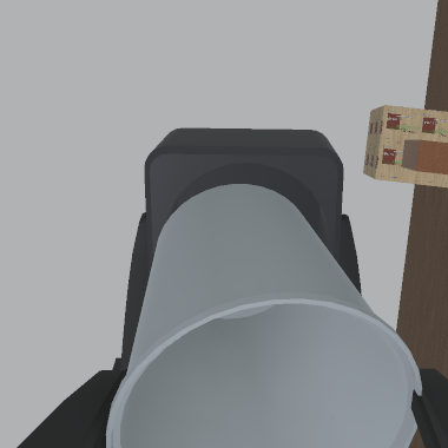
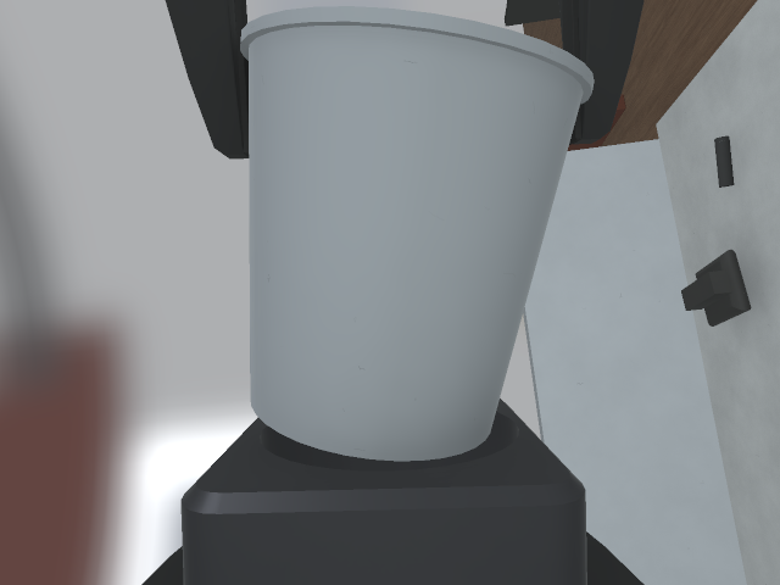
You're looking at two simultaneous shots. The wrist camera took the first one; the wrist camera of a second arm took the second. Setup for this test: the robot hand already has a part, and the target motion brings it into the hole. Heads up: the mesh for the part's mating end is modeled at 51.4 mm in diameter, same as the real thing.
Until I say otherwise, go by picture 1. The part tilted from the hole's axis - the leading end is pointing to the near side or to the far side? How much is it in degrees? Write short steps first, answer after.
Leading end at [235, 255]
50 mm back along its center line: [258, 366]
If it were straight, that would be at [225, 342]
The difference has a component of 23.9 px to the far side
At about 3.71 px/mm, that's 23.9 / 3.71 = 6.4 mm
Its tail end leans asin(6.4 / 50) = 7° that way, so its leading end points to the near side
So: 7 deg to the near side
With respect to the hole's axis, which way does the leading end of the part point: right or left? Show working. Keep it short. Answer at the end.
Leading end at [235, 255]
50 mm back along its center line: [258, 366]
If it were straight, that would be at [225, 342]
The difference has a component of 34.5 px right
At about 4.2 px/mm, that's 34.5 / 4.2 = 8.2 mm
Its tail end leans asin(8.2 / 50) = 9° that way, so its leading end points left
So: Left
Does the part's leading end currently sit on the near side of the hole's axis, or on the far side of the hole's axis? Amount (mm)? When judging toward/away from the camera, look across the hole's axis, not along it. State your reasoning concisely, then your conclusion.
Picture 1: leading end at [235, 255], hole at [246, 242]
Picture 2: leading end at [372, 403], hole at [389, 426]
Let g be the gap along the axis, d the offset away from picture 1's camera, and s the offset to the right in picture 1
s ≈ -3.4 mm
In picture 1 it looks 4.2 mm out along the axis: 0.38 g + 0.92 d + 0.02 s = 4.2
In picture 2 it looks 4.9 mm out along the axis: 0.96 g - 0.26 d - 0.02 s = 4.9
Solving: g = 5.7 mm, d = 2.3 mm
So: 2.3 mm to the far side
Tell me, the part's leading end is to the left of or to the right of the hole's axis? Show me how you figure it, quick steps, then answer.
Leading end at [235, 255], hole at [246, 242]
Gap along the axis ≈ 5.7 mm
Pushed straight in, it lands at [236, 248]
Its miss has a component of 10.1 px left
Scale that way ≈ 2.96 px/mm
Offset = 10.1 / 2.96 = 3.4 mm
So: Left
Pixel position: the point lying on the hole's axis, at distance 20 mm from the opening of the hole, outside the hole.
[245, 268]
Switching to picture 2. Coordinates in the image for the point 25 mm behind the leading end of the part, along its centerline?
[387, 290]
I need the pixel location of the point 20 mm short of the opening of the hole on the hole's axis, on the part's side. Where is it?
[387, 335]
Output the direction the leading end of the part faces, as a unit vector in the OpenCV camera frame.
[-0.13, 0.98, 0.16]
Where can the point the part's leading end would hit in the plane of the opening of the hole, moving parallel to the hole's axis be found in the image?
[372, 429]
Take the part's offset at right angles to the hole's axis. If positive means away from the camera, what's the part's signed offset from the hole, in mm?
-2.0 mm
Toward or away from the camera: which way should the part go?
Away from the camera
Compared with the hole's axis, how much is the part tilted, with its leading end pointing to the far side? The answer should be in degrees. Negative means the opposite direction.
8
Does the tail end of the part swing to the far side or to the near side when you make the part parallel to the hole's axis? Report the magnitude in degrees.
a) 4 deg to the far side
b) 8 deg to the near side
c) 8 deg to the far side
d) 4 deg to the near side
c
